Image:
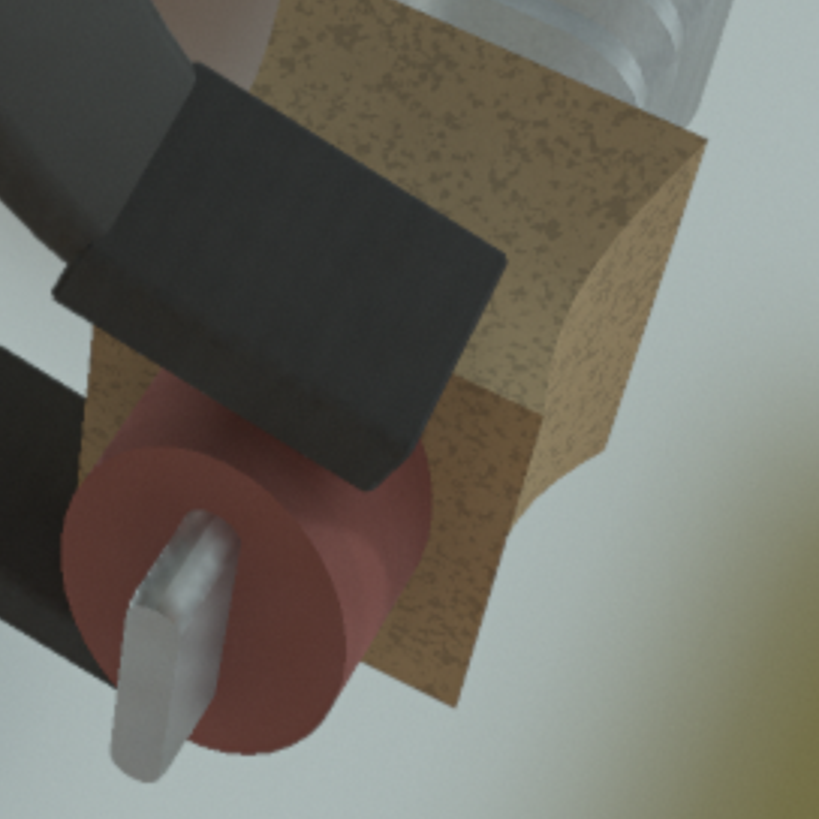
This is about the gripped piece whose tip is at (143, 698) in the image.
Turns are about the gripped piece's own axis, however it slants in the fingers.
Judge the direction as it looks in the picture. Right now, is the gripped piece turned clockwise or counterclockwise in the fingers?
counterclockwise
